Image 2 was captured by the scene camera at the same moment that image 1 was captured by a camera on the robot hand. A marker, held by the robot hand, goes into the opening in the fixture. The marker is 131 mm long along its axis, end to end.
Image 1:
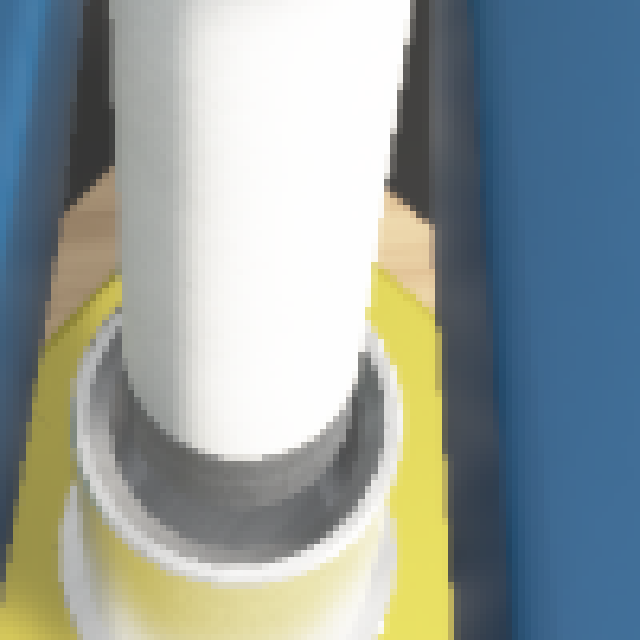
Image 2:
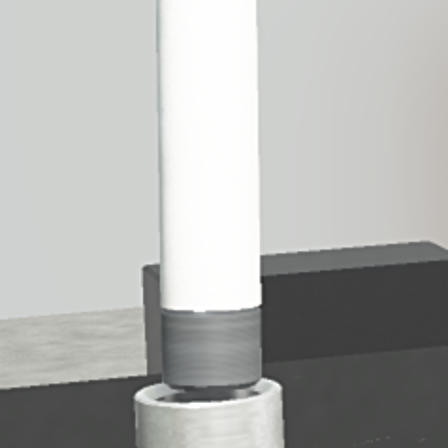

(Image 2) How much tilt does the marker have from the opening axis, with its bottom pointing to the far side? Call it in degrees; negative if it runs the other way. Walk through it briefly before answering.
If it were straight, the marker would be seen about 79° from end-on
It's seen about 82° from end-on
Its tail end leans 82 - 79 = 3° to the far side, so its bottom points to the near side
Final answer: -3
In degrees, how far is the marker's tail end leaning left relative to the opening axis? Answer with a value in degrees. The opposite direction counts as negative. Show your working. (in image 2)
Bottom at [211, 385]
50 mm back along its center line: [207, 76]
If it were straight, that would be at [196, 77]
The difference has a component of 11.0 px right
At about 6.25 px/mm, that's 11.0 / 6.25 = 1.8 mm
Its tail end leans asin(1.8 / 50) = 2° that way, so its bottom points left
Final answer: -2
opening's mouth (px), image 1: [236, 417]
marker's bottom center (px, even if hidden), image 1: [237, 401]
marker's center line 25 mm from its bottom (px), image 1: [244, 282]
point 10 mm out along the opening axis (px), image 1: [238, 381]
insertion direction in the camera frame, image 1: [0.01, 0.42, 0.91]
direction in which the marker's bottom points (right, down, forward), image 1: [0.00, 0.47, 0.88]
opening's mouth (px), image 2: [207, 389]
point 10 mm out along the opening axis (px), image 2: [204, 328]
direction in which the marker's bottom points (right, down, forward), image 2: [0.01, 1.00, 0.03]
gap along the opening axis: 0.6 mm
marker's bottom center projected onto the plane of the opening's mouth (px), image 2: [212, 388]
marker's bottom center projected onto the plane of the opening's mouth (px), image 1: [237, 403]
